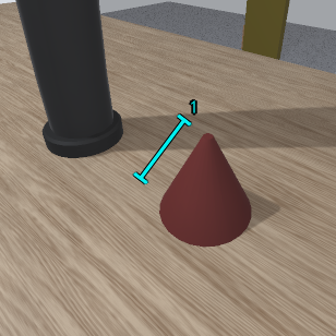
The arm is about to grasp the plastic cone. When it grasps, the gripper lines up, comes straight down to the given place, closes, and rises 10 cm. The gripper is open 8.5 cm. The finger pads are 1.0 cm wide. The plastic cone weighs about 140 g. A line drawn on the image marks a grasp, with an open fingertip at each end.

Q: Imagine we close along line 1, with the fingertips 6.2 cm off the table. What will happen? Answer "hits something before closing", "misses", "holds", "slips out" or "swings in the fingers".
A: misses
